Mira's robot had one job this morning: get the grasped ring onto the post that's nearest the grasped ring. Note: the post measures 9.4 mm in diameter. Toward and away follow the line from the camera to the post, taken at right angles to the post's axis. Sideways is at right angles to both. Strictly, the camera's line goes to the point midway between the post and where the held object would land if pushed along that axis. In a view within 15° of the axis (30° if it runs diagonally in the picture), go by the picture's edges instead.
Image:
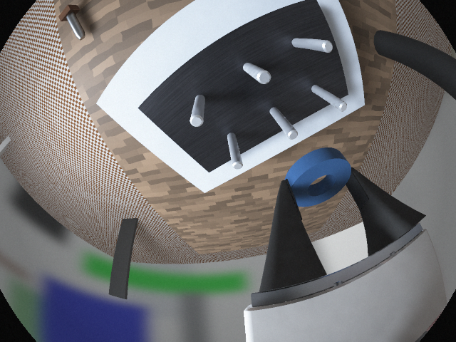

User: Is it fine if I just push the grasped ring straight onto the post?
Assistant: Yes. It's lined up and straight, so push it straight on.

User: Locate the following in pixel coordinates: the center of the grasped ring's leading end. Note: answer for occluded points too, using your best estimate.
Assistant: (315, 174)

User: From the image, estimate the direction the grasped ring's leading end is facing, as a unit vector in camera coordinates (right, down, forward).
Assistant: [-0.06, -0.70, 0.71]

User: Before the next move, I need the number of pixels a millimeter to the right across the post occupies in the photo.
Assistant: 1.2

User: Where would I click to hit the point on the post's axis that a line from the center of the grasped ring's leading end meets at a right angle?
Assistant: (317, 170)

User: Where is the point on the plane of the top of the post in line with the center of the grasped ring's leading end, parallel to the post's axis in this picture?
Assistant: (292, 139)
